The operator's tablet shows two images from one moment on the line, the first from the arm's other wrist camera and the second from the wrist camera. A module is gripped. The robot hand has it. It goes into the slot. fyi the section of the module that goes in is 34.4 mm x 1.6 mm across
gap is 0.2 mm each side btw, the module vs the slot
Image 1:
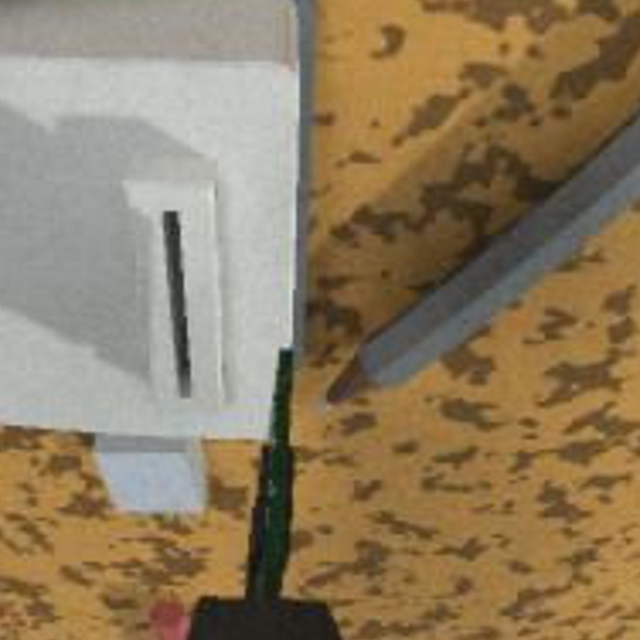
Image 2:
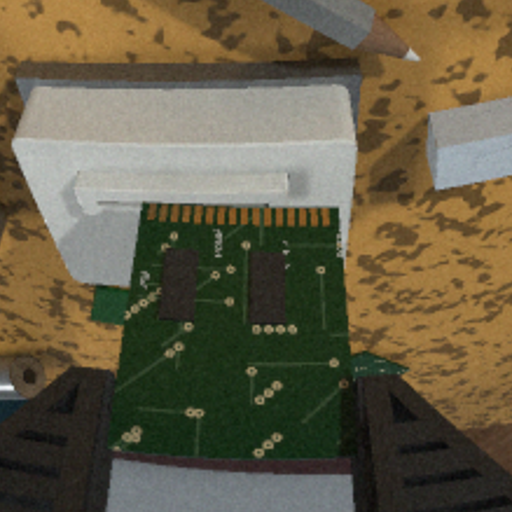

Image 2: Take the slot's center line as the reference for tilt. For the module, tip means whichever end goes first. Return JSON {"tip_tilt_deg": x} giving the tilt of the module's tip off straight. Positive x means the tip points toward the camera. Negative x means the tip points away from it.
{"tip_tilt_deg": 3}

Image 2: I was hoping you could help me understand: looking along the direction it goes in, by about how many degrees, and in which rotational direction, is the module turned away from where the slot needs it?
4° clockwise

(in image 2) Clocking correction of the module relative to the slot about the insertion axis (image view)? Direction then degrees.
CCW 4 deg

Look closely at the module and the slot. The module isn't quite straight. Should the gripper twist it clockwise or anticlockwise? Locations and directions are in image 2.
anticlockwise

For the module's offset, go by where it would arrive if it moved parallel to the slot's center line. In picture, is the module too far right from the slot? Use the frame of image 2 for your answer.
Yes

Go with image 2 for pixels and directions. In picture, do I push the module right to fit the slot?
No

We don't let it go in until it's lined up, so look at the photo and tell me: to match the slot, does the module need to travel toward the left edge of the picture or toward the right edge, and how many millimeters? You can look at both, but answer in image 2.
Toward the left edge, 11.0 mm

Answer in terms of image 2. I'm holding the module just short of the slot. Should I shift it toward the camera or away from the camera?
I should shift it away from the camera.
